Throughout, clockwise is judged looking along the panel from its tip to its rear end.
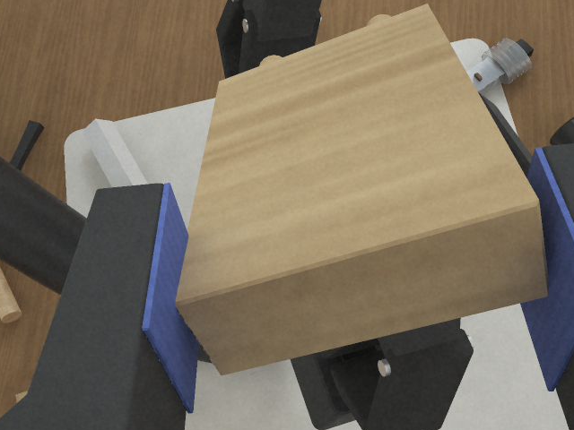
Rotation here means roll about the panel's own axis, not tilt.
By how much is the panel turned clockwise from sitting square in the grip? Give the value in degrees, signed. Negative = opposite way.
+14

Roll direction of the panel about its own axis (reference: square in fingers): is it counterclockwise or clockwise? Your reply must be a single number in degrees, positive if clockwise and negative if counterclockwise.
+14
